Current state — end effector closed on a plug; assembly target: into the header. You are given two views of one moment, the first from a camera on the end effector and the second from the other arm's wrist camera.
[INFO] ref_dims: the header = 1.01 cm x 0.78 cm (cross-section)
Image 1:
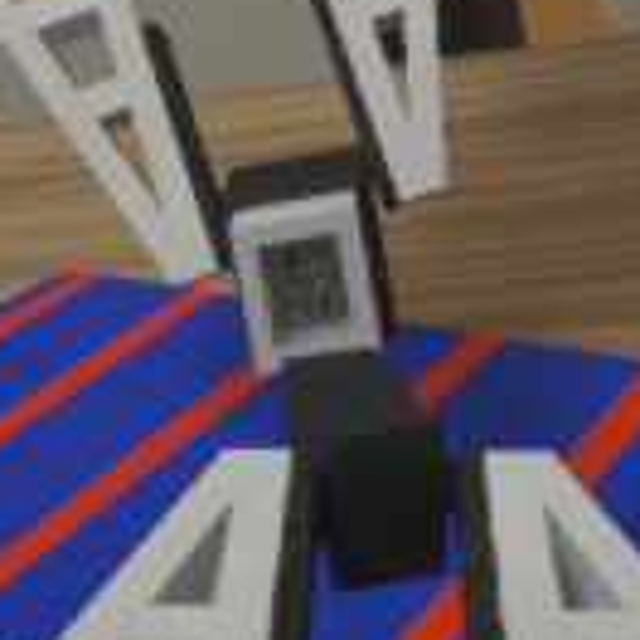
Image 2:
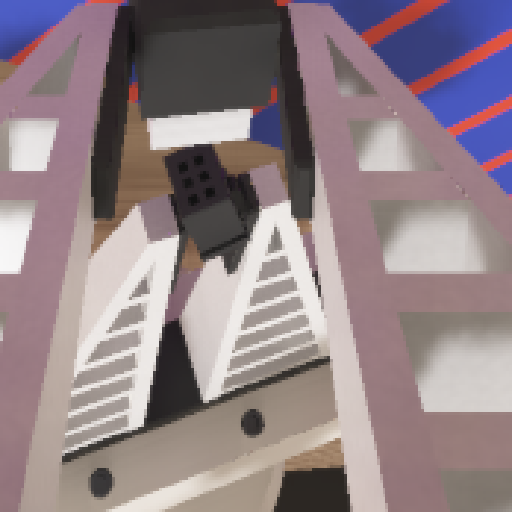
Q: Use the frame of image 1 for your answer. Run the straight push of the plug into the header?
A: Not yet. Swing the plug's tail end 17° to the left and 3° nearer to the camera, pivoting on its leading end. Twist it 9° anticlockwise, as seen from its tail end. Shift the plug 2.9 mm to the left and 2.3 mm nearer to the camera. Then push it straight in.
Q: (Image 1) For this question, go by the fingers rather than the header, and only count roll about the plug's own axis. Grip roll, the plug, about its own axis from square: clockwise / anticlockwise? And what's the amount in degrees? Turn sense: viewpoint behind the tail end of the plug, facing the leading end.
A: Anticlockwise, 1°
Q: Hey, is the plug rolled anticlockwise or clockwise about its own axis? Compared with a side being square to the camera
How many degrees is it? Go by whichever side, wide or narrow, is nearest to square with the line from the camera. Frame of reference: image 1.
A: Clockwise, 29°
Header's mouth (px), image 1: (305, 291)
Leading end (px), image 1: (328, 410)
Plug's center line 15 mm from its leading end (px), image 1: (388, 503)
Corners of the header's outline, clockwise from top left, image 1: (254, 246), (336, 231), (356, 335), (274, 350)
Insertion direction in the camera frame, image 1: [0.01, -0.08, 1.00]
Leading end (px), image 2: (195, 177)
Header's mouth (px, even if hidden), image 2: (191, 94)
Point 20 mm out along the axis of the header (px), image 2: (184, 183)
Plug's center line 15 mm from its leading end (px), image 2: (214, 214)
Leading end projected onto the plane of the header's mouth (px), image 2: (204, 72)
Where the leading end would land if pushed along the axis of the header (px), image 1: (333, 318)
